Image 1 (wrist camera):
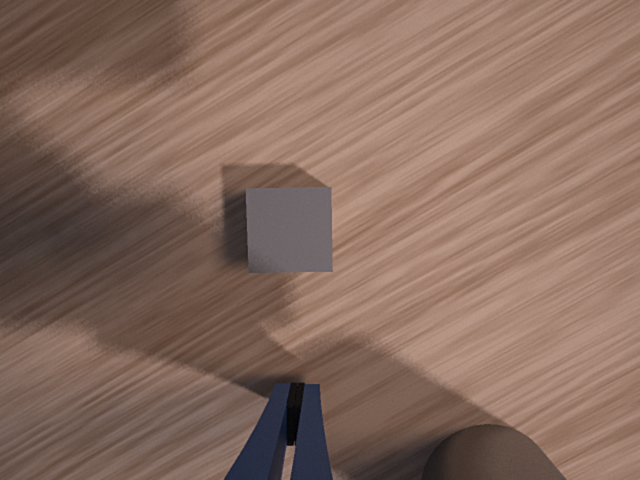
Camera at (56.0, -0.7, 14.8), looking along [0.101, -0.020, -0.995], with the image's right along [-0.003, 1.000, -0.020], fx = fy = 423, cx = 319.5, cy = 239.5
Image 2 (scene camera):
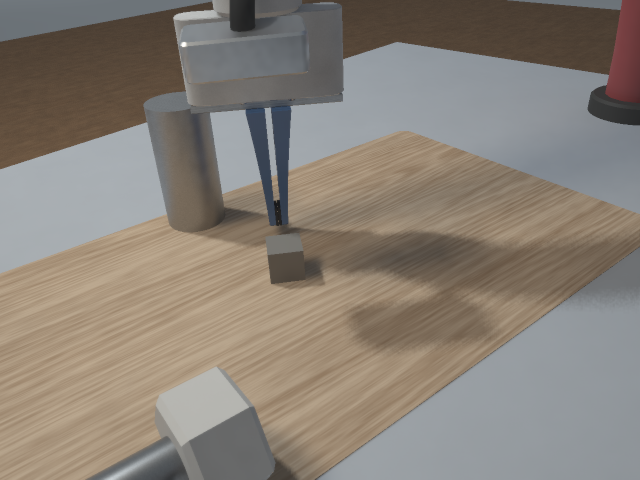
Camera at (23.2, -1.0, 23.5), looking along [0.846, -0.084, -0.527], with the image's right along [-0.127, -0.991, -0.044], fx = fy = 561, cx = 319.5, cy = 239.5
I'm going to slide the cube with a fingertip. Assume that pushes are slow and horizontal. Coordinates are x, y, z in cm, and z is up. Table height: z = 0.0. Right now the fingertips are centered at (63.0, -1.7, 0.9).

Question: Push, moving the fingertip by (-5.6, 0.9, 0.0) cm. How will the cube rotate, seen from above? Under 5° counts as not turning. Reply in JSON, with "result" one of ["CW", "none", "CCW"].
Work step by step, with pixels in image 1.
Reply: The push goes from (297, 400) to (325, 238).
In image 1, it goes mostly up.
The center of mass is at (293, 227).
The push's line passes right of the center of mass.
Pushing up, right of the center of mass, turns it counterclockwise.
Answer: {"result": "CCW"}

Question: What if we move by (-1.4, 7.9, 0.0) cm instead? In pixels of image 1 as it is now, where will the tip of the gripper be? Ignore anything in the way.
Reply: (530, 362)
